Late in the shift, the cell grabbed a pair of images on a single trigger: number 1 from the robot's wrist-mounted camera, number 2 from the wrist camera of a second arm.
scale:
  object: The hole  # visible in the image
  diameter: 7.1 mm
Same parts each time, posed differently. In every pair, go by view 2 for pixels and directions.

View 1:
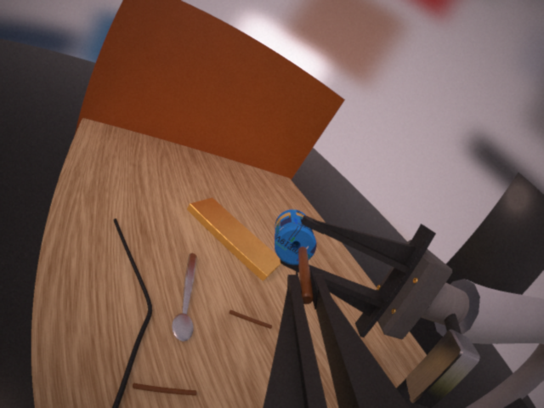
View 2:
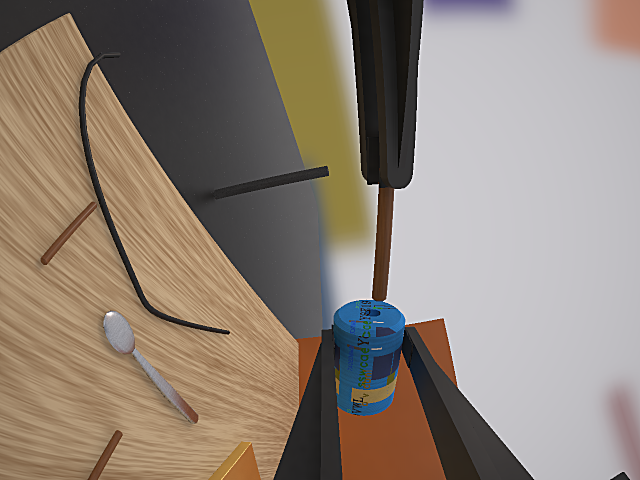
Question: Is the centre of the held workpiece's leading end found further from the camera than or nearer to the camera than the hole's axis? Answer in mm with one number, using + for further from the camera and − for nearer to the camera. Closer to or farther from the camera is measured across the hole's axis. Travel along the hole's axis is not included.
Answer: -3.6

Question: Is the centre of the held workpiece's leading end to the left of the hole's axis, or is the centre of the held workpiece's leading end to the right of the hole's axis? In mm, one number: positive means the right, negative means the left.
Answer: 2.2
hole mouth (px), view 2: x=372, y=312

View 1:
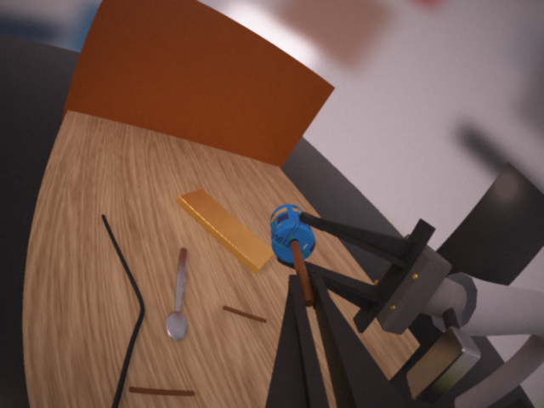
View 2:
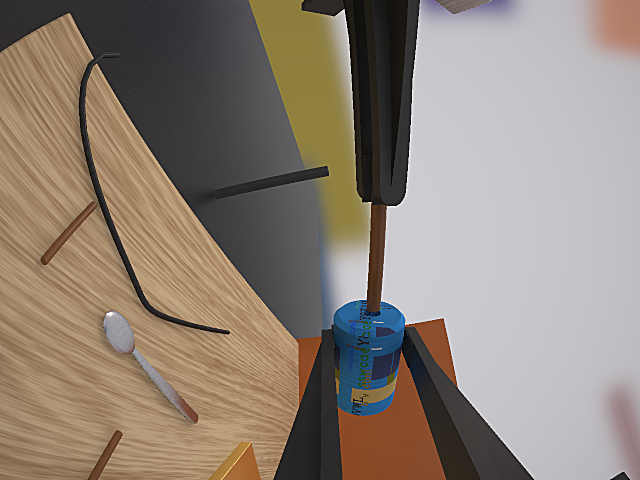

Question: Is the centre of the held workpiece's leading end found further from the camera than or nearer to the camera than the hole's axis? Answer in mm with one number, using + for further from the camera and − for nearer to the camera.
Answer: 0.0

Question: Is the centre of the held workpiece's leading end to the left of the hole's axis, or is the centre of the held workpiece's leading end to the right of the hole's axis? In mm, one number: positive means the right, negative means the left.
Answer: 0.0
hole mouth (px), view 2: x=372, y=312

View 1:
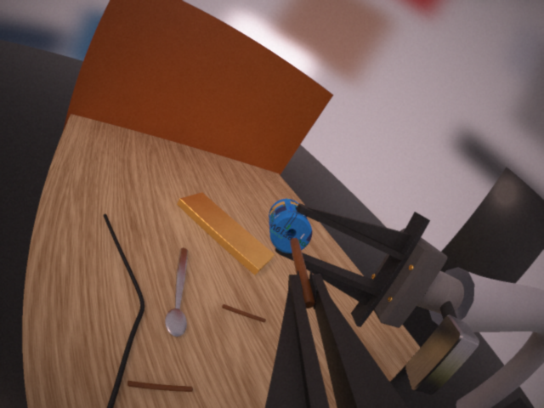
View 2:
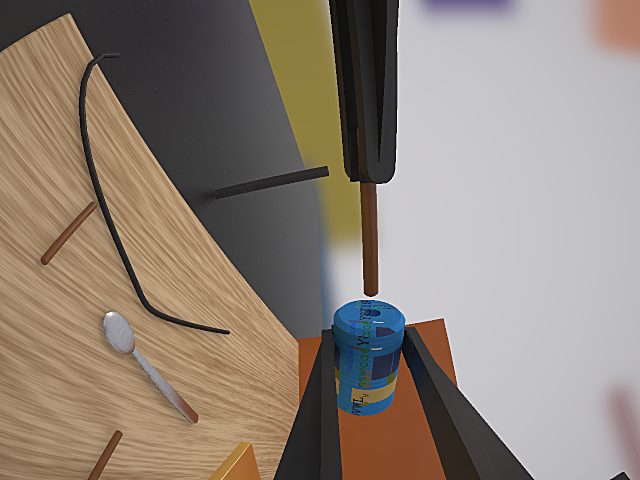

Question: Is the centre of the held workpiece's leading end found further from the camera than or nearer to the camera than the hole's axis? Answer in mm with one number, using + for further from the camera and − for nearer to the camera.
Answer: -2.2

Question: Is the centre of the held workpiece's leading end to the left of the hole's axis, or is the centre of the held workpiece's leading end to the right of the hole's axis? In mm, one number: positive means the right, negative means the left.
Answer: -1.4
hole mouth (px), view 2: x=372, y=312

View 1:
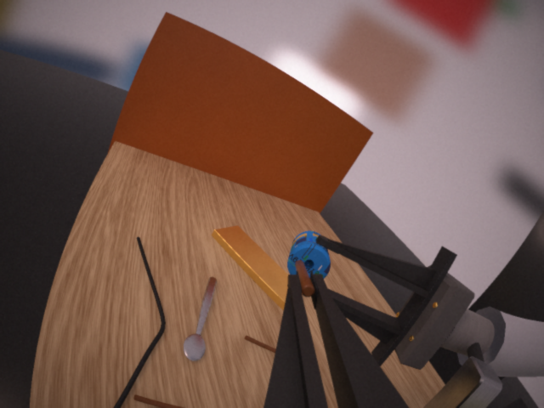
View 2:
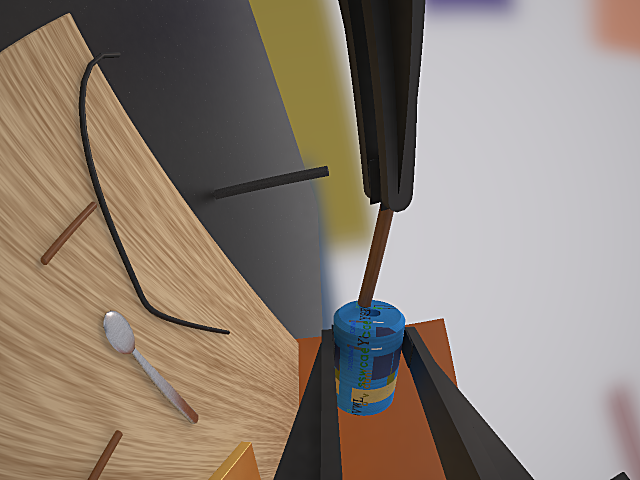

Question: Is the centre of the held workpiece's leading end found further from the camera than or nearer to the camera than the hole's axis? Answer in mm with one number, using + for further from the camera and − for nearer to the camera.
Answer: 5.8

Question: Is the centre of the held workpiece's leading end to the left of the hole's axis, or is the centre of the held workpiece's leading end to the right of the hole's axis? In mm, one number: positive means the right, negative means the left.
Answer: -4.4
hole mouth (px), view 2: x=372, y=312

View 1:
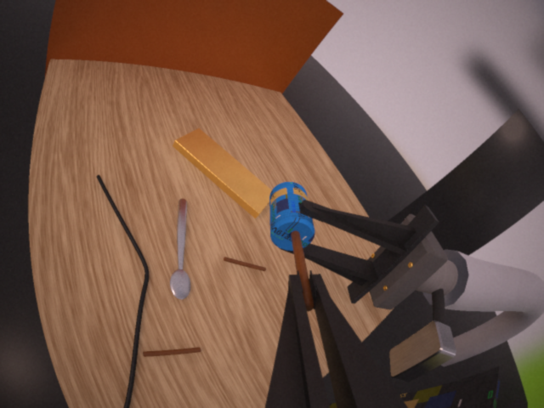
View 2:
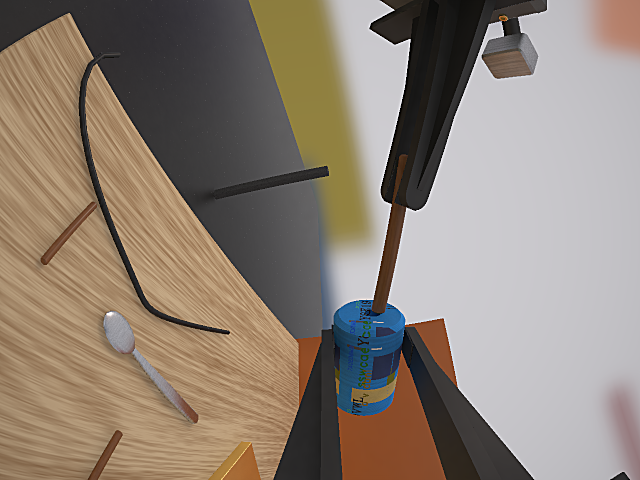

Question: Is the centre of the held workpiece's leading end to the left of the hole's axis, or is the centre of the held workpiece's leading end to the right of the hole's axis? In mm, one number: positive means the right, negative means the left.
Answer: 2.2
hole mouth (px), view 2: x=372, y=312
